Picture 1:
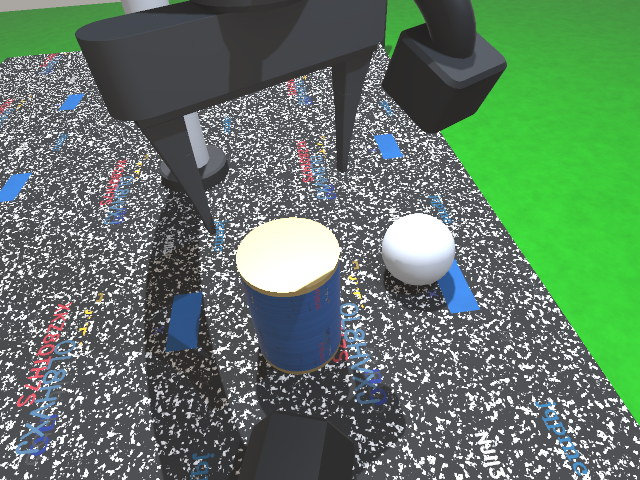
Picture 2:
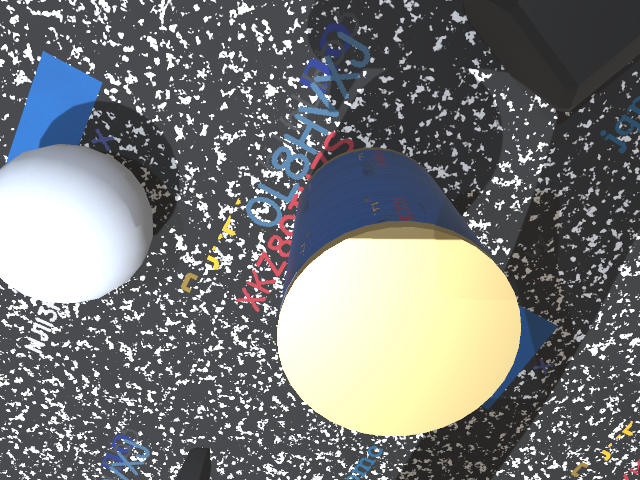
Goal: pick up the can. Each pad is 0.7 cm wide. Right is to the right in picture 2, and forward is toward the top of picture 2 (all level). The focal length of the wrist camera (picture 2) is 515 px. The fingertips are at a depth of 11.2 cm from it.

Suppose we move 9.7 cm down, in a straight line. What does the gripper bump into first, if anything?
Nothing

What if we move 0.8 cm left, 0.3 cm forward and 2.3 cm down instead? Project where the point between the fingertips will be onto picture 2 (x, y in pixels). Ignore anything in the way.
(378, 383)

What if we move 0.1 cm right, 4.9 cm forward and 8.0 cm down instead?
(394, 157)
